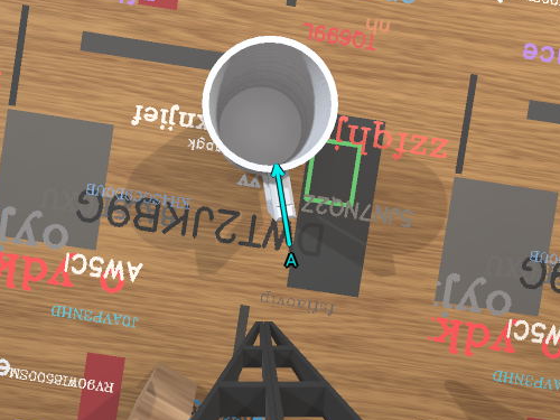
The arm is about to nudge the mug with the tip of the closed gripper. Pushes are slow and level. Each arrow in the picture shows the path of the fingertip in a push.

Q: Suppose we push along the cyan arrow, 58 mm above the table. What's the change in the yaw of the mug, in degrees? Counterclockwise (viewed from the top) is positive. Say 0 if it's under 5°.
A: 0
